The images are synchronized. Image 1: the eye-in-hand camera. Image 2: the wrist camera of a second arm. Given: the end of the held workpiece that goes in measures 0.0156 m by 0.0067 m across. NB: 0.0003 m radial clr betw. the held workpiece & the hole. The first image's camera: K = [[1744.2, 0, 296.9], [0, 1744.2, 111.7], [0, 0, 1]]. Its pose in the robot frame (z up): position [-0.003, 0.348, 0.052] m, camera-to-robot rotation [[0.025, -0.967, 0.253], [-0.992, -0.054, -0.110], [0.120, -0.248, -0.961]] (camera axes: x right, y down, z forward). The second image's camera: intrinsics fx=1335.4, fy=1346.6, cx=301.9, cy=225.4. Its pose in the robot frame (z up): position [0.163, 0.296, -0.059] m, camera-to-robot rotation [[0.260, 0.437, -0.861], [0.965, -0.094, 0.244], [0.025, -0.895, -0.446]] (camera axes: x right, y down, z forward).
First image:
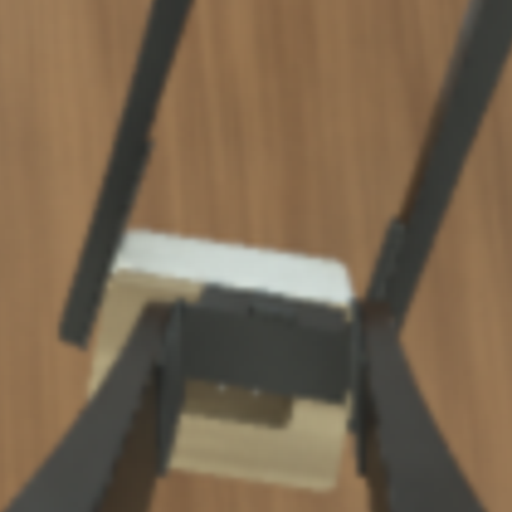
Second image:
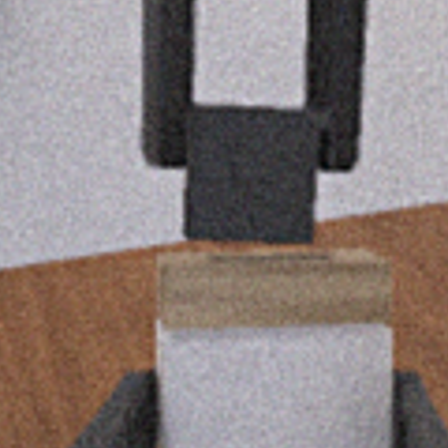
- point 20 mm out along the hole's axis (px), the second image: x=268, y=100
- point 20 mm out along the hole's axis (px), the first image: x=219, y=446
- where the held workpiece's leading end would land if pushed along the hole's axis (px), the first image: x=269, y=316

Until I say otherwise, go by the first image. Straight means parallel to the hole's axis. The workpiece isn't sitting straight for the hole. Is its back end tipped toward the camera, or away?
Toward

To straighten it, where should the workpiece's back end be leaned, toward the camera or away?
It should be leaned away from the camera.
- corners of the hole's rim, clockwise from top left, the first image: x=153, y=344, x=300, y=367, x=289, y=431, x=143, y=408
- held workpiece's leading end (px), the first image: x=270, y=323
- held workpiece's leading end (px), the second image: x=247, y=239

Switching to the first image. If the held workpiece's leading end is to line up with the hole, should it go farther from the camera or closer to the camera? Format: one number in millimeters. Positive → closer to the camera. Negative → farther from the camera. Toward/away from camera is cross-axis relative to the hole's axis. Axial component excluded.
-7.9
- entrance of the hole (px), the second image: x=269, y=257
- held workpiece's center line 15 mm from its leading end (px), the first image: x=265, y=353
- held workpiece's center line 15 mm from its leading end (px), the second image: x=253, y=115

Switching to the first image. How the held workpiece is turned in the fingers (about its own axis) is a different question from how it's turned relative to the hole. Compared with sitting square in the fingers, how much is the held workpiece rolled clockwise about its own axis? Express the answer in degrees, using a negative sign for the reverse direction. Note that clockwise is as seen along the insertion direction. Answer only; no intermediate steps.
+11
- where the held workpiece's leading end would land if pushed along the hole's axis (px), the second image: x=247, y=265
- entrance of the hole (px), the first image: x=221, y=388

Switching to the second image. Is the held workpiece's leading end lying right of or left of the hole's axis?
left

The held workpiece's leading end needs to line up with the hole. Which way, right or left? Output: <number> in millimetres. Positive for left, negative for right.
-2.8

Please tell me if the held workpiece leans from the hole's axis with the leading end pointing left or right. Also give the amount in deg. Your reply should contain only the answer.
left, 3°
